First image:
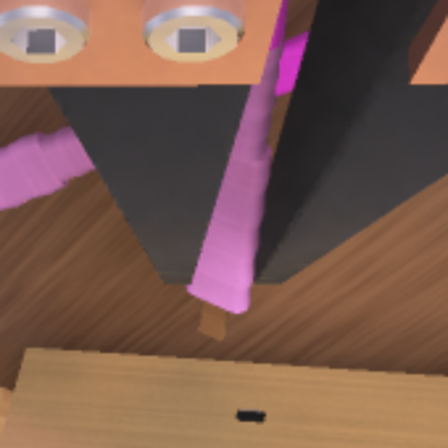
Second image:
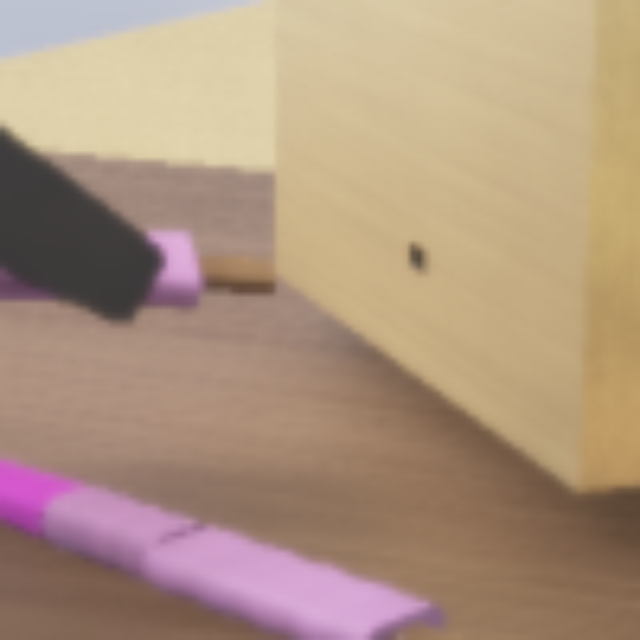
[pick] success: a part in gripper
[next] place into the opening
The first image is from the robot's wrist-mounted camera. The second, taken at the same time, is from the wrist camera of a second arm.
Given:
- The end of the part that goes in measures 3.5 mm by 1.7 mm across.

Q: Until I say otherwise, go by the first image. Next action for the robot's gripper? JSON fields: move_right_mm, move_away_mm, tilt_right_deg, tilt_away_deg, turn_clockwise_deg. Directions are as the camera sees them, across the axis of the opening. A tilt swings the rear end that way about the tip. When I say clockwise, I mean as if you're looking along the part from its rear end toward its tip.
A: {"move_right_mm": 6.3, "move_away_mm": 0.9, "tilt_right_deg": -3, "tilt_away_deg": 7, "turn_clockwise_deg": -24}
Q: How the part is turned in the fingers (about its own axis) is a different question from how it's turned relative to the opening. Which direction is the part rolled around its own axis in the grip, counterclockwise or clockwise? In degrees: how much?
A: Unclear from this view: probably between 37° clockwise and 0°. I'd look again from closer, or from another side.
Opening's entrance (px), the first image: [250, 415]
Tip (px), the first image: [212, 332]
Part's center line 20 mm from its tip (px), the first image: [226, 224]
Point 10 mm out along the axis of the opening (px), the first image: [255, 367]
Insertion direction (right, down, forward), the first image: [0.03, 0.66, 0.75]
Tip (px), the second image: [271, 277]
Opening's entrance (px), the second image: [418, 258]
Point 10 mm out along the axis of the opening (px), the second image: [320, 266]
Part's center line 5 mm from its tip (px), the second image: [218, 273]
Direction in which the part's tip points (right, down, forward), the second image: [0.92, 0.06, 0.38]
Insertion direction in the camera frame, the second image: [0.91, -0.07, 0.40]
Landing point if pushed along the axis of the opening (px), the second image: [443, 263]
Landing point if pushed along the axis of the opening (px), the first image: [208, 417]
